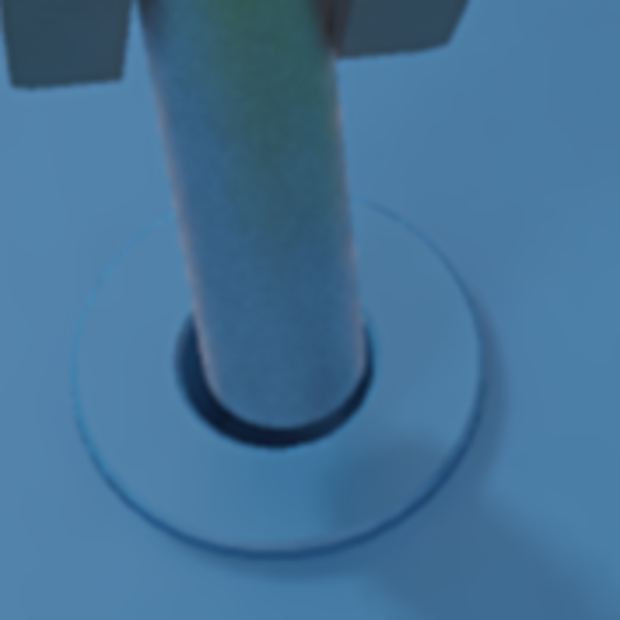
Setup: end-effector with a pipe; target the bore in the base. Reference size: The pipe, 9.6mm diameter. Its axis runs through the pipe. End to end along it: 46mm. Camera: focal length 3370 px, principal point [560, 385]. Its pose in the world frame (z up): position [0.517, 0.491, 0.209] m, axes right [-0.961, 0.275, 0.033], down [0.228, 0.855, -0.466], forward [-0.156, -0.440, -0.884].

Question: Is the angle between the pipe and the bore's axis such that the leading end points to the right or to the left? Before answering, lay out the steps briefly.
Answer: Leading end at [284, 355]
30 mm back along its center line: [244, 79]
If it were straight, that would be at [261, 83]
The difference has a component of 16.8 px to the left
At about 19.25 px/mm, that's 16.8 / 19.25 = 0.9 mm
Its upper end leans asin(0.9 / 30) = 2° that way, so its leading end points to the right
Final answer: Right

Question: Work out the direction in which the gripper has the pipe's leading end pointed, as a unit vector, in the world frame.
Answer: [-0.03, 0.01, -1.00]

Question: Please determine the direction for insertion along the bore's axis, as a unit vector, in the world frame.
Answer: [0.00, 0.00, -1.00]

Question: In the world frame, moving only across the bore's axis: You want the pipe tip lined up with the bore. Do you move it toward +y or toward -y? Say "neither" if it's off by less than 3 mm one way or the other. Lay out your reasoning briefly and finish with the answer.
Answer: Move to the right ≈ -0.4 mm, along [-0.99, 0.16, 0.00]
Move further from the camera ≈ 3.7 mm, along [-0.16, -0.99, 0.00]
y: -0.4 × 0.16 + 3.7 × -0.99 = -3.7 mm
Final answer: -y

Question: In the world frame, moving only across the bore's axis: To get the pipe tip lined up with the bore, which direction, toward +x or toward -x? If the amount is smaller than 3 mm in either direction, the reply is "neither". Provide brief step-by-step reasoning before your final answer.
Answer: Move to the right ≈ -0.4 mm, along [-0.99, 0.16, 0.00]
Move further from the camera ≈ 3.7 mm, along [-0.16, -0.99, 0.00]
x: -0.4 × -0.99 + 3.7 × -0.16 = -0.2 mm
Final answer: neither

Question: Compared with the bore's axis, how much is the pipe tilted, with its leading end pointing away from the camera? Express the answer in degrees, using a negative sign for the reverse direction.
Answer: -1

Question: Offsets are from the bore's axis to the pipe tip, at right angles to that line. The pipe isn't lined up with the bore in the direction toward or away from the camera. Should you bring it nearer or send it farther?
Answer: Farther

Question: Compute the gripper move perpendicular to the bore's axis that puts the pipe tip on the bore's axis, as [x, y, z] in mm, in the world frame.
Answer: [-0.2, -3.7, 0.0]

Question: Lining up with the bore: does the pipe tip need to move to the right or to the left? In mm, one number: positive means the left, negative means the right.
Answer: 0.4
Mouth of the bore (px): [278, 359]
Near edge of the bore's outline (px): [285, 446]
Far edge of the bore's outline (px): [270, 275]
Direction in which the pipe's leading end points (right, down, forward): [0.00, 0.47, 0.88]
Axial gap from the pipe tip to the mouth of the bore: 7.3 mm
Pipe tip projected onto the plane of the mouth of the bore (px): [289, 411]
